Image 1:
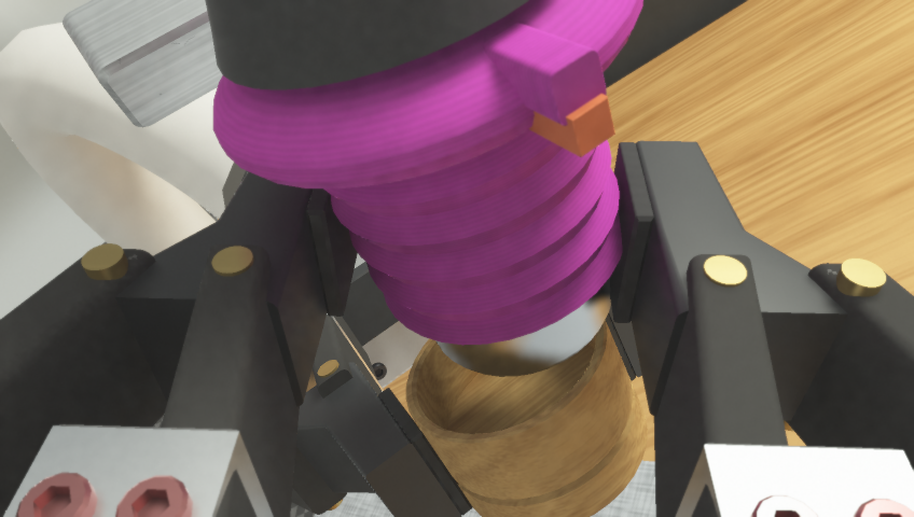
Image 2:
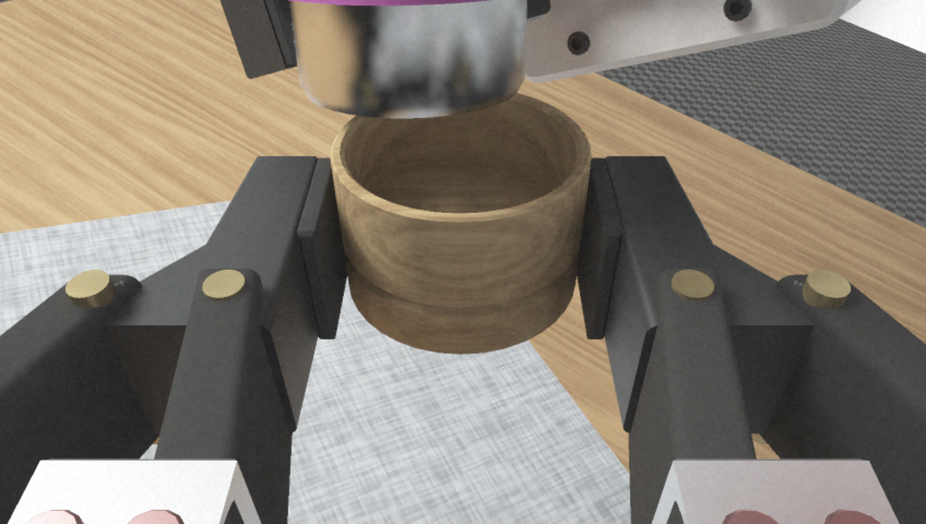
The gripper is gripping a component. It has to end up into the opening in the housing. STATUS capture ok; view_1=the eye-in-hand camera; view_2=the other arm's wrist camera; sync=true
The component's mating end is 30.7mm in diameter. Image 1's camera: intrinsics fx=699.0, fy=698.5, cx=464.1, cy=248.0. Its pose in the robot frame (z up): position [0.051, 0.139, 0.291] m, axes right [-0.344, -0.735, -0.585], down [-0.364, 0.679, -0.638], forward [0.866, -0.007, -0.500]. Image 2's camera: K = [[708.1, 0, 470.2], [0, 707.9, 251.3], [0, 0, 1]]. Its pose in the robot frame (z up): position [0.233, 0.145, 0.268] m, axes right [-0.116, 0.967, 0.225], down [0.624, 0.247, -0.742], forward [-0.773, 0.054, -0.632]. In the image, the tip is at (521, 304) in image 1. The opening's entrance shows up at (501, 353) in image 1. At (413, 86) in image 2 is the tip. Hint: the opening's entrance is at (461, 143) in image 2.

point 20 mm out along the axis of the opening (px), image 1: (453, 264)
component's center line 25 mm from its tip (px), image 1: (477, 188)
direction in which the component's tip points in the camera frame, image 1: [0.31, 0.71, 0.63]
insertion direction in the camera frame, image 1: [0.40, 0.78, 0.49]
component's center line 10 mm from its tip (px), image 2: (410, 10)
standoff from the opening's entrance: 7.7 mm
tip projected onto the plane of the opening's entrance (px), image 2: (416, 134)
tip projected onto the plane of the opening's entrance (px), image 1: (538, 337)
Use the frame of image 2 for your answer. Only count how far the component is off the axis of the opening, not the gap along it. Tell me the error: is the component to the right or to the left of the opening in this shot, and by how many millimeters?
To the left, 6.4 millimeters
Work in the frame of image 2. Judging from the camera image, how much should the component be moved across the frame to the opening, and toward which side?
6.4 mm toward the right
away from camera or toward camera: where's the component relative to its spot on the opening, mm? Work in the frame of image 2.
away from camera, 2.7 mm
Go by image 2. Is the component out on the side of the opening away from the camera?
Yes
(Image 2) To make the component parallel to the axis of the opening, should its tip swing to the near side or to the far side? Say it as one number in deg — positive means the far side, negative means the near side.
+11
